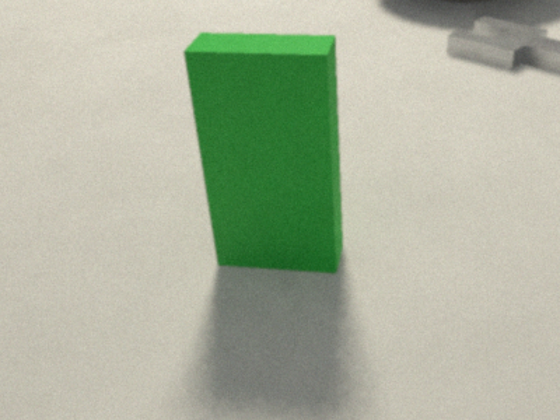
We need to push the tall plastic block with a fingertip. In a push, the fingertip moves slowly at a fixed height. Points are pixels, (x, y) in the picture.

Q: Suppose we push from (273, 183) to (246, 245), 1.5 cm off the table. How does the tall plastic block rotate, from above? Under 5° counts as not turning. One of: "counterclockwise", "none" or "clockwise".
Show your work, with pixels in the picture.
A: In the picture, it goes mostly down.
The center of mass is at (272, 159). Projected to the push's height, it's at (278, 222).
The push's line passes left of the center of mass.
Pushing down, left of the center of mass, turns it counterclockwise.
Answer: counterclockwise
